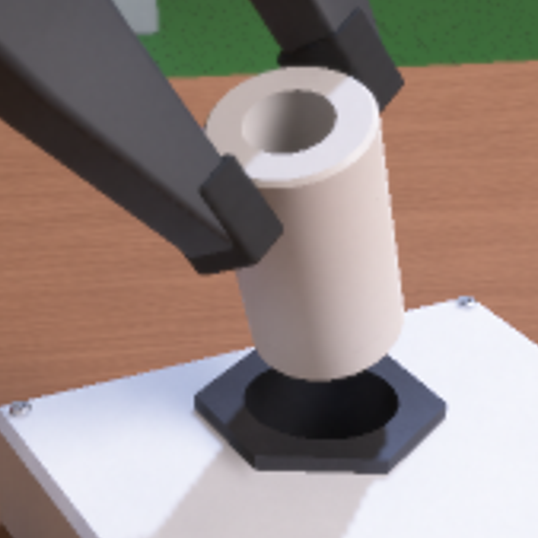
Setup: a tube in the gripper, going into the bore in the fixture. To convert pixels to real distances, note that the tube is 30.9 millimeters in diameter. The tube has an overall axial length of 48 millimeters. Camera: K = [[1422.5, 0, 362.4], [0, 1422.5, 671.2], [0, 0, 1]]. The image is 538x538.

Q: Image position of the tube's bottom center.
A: (327, 321)

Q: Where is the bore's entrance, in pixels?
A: (321, 398)

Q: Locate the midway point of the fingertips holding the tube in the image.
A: (304, 178)

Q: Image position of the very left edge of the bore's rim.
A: (243, 395)

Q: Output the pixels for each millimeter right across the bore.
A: 4.8

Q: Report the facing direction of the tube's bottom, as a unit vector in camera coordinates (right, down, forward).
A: [0.12, 0.51, 0.85]

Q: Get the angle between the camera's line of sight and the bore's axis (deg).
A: 60

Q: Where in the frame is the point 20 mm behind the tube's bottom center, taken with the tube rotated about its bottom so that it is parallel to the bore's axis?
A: (331, 225)

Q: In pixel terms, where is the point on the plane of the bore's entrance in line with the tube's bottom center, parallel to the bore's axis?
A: (324, 396)

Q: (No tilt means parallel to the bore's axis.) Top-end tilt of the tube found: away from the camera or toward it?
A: The top end is tilted 19° toward the camera.

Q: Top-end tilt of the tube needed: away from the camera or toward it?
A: The top end needs tilting 19° away from the camera.

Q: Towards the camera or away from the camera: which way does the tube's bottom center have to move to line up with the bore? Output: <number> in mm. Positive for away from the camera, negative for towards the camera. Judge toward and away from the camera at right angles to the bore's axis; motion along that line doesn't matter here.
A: -1.0

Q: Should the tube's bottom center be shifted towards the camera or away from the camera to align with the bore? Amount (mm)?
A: 1.0 mm towards

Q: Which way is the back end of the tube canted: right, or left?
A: It's canted left.

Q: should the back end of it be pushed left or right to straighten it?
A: right

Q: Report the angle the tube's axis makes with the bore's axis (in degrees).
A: 21
